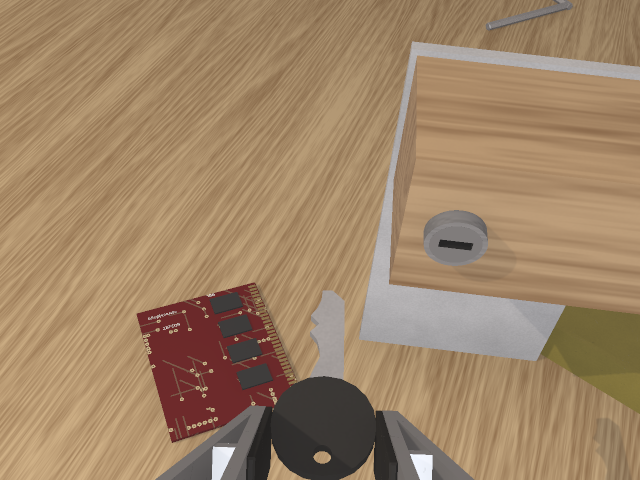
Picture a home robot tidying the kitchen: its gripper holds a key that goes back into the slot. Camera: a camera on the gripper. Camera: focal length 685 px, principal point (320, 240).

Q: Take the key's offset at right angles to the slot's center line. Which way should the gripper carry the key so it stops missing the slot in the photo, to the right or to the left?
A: It should carry it to the right.

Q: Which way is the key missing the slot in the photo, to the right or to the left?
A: It's missing it to the left.

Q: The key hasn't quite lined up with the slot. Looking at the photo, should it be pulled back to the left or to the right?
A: It should be pulled back to the right.

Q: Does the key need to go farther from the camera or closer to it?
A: Farther from the camera, by 5.4 mm.

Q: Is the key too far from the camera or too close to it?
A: Too close to the camera, by 5.4 mm.

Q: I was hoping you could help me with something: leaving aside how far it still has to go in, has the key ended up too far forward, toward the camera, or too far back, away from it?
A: forward

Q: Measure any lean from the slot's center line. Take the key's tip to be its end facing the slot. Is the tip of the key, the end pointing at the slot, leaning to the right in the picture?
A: No

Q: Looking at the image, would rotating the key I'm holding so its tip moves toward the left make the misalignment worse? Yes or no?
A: Yes

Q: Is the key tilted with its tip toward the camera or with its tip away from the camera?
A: It's tilted 3° with its tip toward the camera.
